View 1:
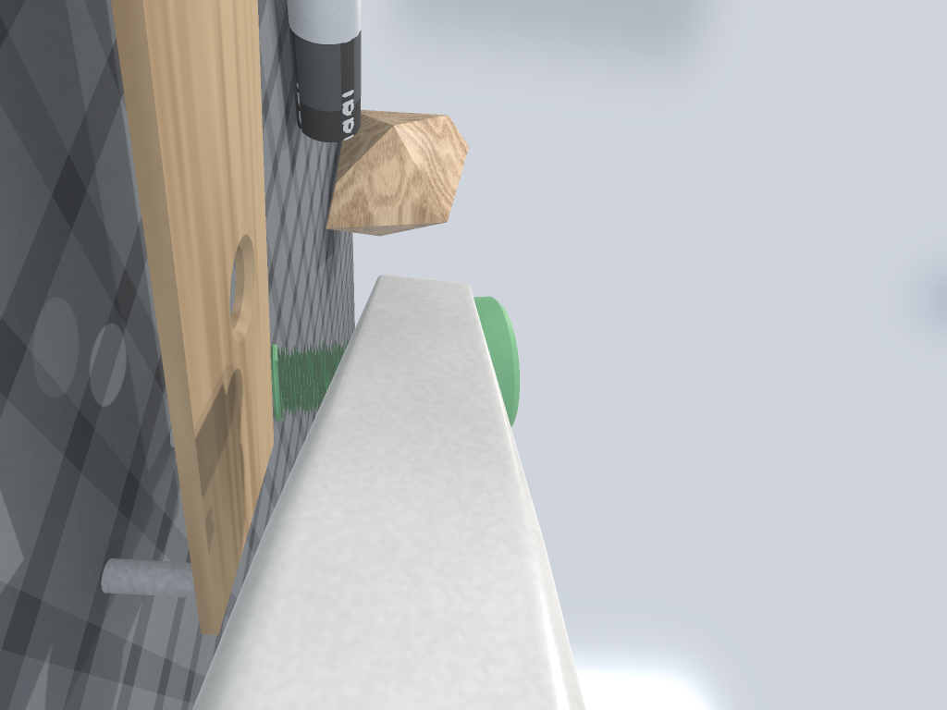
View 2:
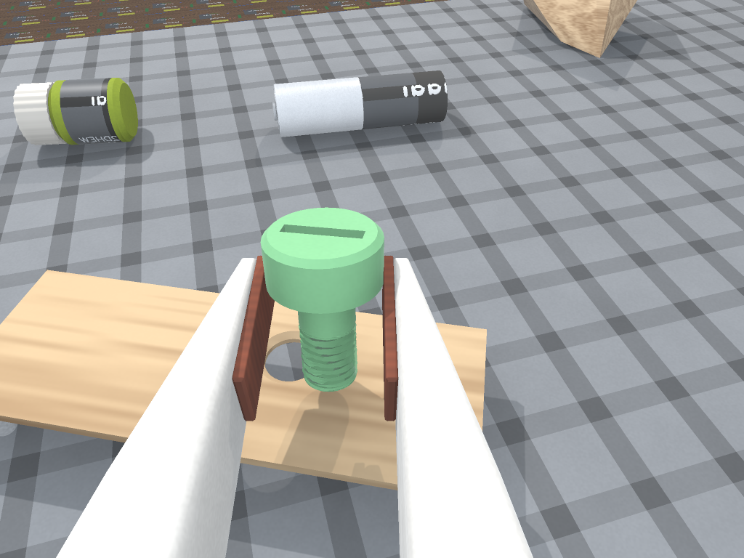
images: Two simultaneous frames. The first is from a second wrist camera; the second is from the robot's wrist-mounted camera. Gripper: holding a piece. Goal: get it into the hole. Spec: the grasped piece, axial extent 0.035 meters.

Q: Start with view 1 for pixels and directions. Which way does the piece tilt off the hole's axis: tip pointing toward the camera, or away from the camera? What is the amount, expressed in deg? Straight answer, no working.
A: Toward, 8 degrees
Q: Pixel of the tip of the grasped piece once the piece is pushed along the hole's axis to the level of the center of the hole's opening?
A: (236, 380)
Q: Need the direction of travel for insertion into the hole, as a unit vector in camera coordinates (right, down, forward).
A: [-0.99, -0.09, -0.10]
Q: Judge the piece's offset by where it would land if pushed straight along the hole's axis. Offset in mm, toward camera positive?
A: -0.6 mm
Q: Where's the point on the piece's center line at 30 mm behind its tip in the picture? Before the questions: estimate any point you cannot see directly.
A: (469, 369)
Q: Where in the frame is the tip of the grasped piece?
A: (273, 383)
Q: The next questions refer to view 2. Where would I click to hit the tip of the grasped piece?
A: (330, 374)
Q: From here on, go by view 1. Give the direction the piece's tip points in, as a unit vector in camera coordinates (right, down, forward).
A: [-0.97, 0.06, -0.24]
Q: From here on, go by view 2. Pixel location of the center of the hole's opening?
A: (290, 356)
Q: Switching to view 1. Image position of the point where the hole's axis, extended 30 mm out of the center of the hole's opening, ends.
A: (447, 307)
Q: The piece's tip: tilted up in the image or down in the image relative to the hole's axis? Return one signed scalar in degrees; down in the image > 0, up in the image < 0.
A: 8
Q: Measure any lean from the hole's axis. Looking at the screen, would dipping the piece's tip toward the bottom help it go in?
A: No
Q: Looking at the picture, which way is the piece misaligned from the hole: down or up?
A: Down
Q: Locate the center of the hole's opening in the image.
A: (243, 288)
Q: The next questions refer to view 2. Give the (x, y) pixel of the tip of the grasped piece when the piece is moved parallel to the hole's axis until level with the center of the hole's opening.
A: (331, 388)
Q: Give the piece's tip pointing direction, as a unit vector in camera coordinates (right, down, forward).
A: [0.00, 0.84, 0.54]
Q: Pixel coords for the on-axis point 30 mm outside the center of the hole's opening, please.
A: (275, 262)
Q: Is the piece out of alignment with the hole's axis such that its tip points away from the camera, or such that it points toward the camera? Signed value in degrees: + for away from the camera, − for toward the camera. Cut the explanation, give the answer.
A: -12
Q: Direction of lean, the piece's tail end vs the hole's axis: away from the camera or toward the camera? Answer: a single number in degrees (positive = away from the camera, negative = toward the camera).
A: 12
